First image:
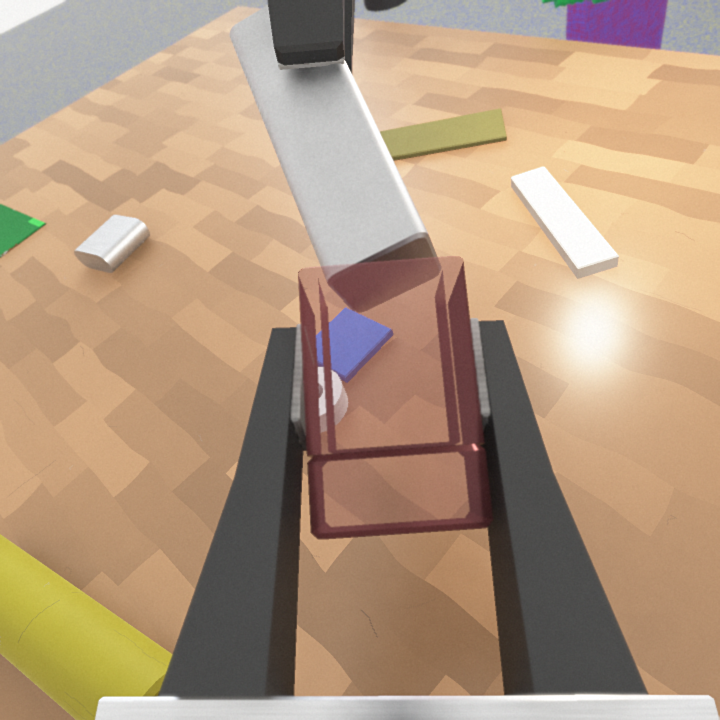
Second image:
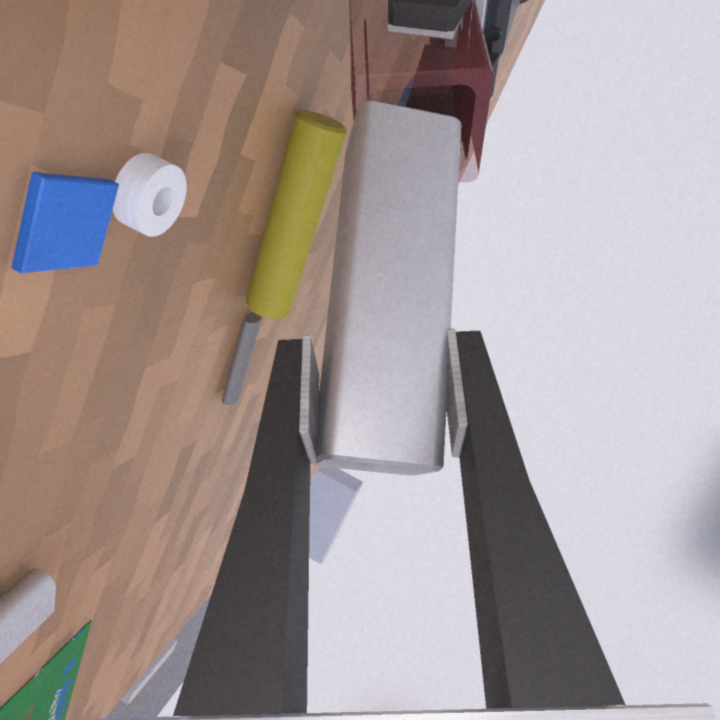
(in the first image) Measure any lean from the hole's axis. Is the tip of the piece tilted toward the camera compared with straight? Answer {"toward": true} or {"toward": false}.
{"toward": true}

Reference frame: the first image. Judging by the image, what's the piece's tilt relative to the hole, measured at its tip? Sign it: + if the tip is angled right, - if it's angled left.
17.0°

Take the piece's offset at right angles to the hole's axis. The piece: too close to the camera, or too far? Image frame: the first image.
Too far

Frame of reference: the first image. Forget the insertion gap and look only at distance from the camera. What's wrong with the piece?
Too far from the camera.

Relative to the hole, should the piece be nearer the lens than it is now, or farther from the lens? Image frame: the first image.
Nearer

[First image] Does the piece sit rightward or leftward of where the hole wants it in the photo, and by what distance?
Rightward, 2 mm

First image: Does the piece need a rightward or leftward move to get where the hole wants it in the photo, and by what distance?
Leftward, 2 mm

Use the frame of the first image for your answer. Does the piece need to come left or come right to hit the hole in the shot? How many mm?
Left, 2 mm
